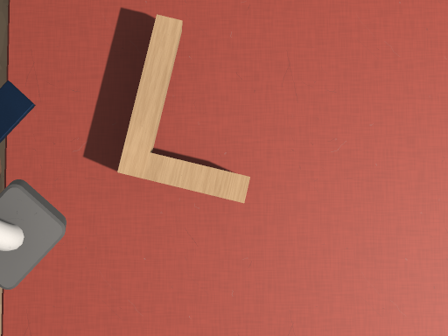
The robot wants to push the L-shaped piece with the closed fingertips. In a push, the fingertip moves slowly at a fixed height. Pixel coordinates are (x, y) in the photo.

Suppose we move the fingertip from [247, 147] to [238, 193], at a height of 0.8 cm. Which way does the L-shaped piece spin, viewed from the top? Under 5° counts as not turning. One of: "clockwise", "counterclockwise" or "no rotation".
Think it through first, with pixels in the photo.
In the photo, it goes mostly down.
The center of mass is at [168, 129].
The push's line passes right of the center of mass.
Pushing down, right of the center of mass, turns it clockwise.
Answer: clockwise
